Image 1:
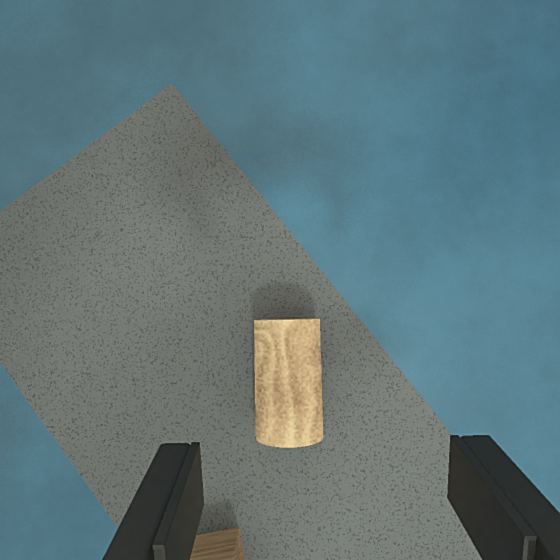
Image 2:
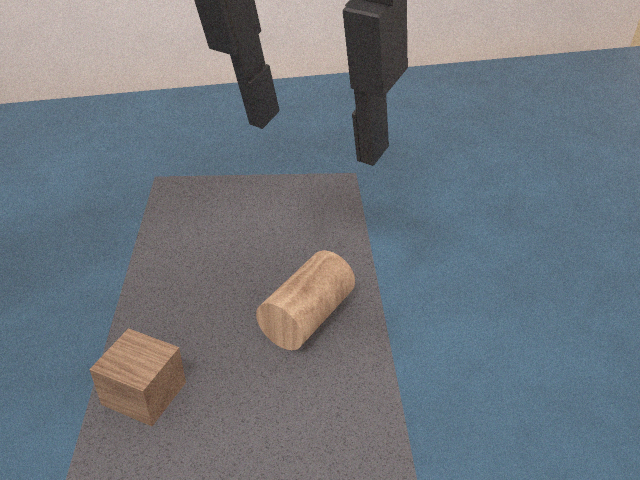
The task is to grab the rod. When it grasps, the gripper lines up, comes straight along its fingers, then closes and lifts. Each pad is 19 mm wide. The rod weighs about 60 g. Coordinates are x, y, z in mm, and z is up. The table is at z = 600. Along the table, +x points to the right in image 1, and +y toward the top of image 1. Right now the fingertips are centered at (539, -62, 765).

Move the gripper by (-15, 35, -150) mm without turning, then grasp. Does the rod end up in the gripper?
Yes.

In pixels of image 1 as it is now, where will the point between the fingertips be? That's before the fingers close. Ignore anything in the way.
(278, 326)
